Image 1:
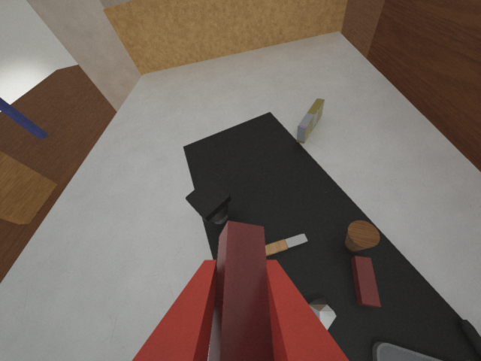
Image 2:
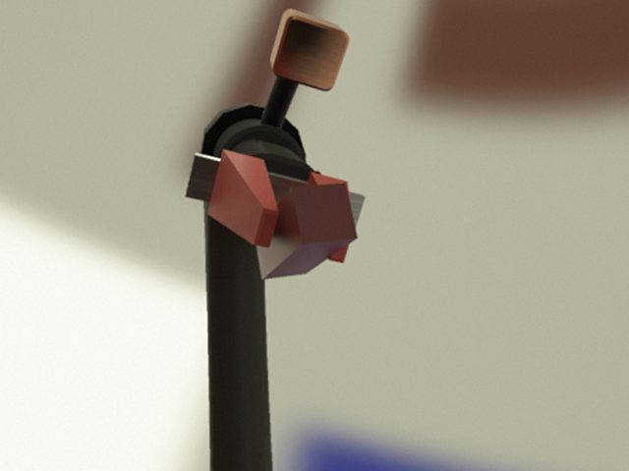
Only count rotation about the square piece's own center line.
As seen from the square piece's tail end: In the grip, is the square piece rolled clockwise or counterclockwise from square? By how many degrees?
clockwise, 18°
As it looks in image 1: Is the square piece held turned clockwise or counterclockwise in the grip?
clockwise
